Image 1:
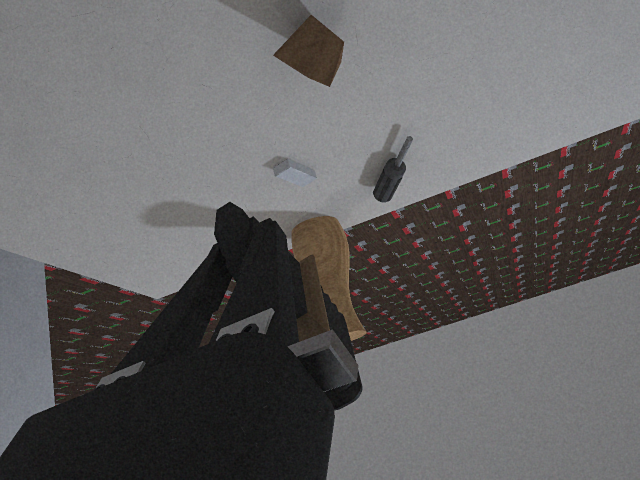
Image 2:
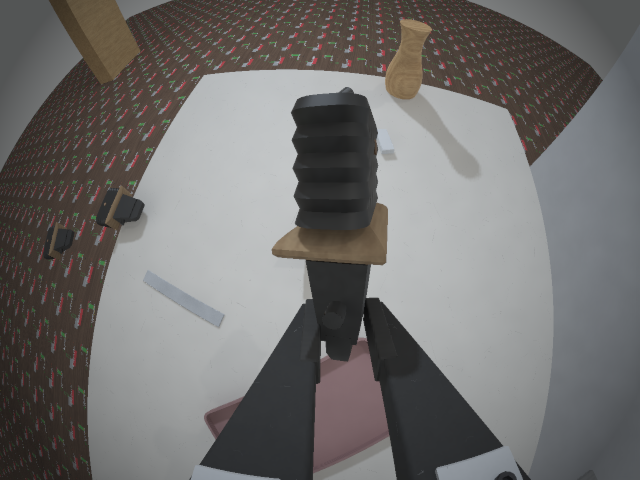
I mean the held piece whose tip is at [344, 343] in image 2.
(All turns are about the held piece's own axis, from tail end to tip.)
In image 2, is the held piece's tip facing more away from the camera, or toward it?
away

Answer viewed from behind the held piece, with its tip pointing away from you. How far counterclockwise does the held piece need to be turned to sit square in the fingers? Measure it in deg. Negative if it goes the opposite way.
+14
